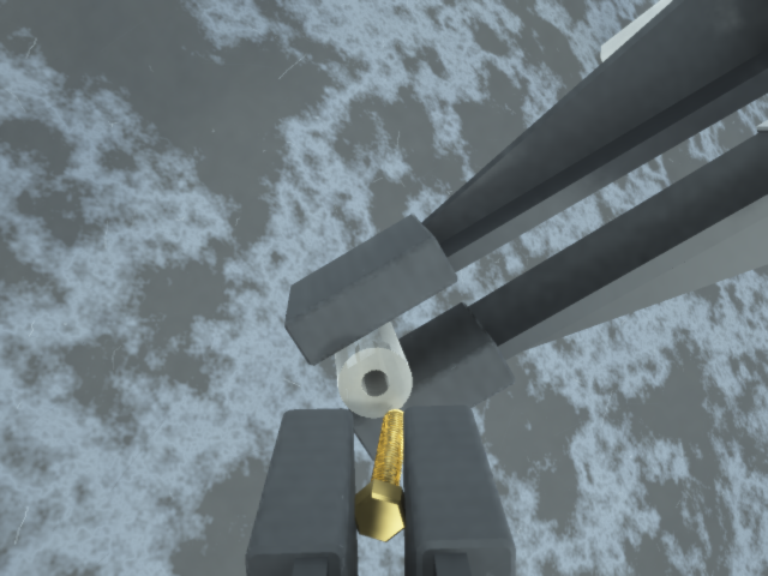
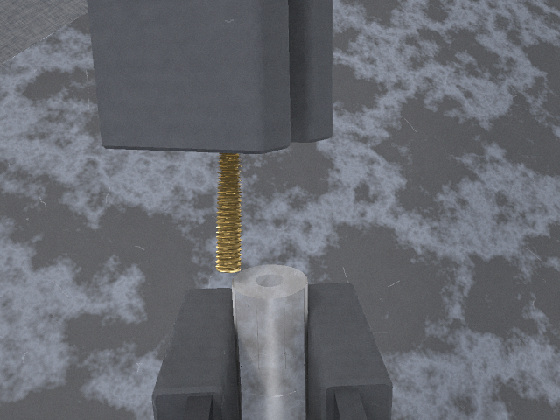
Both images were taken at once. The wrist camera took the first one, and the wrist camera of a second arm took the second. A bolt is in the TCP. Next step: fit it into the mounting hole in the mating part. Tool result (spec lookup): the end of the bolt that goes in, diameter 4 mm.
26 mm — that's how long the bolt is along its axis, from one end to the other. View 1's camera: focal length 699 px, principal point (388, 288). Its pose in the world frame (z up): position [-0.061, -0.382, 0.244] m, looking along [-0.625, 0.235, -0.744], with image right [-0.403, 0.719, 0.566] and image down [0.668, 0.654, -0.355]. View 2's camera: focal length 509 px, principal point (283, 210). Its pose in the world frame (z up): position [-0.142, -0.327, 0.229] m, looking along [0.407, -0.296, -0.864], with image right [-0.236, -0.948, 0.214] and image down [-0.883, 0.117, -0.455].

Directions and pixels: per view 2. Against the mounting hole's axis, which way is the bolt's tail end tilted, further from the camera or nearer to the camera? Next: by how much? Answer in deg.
11° further
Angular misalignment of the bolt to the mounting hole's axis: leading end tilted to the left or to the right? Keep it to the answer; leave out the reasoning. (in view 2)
left
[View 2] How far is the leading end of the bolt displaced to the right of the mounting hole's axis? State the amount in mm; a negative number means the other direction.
-6.3
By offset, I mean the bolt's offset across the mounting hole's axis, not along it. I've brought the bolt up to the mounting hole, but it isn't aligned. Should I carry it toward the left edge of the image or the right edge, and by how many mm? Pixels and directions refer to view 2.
The right edge, 6.3 mm
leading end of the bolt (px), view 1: (395, 420)
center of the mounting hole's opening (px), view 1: (375, 383)
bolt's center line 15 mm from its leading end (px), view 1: (387, 470)
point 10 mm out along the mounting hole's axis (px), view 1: (381, 408)
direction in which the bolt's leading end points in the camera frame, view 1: [0.09, -0.28, 0.96]
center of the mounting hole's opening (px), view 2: (269, 280)
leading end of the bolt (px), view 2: (228, 270)
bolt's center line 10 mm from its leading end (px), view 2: (229, 205)
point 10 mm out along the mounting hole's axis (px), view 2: (267, 219)
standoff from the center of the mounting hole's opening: 1.9 mm
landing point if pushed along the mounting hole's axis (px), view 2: (229, 281)
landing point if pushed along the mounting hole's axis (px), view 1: (394, 415)
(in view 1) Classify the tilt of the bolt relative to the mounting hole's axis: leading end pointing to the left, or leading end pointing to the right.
right
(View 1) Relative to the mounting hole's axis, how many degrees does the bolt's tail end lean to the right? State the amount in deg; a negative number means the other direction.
-12
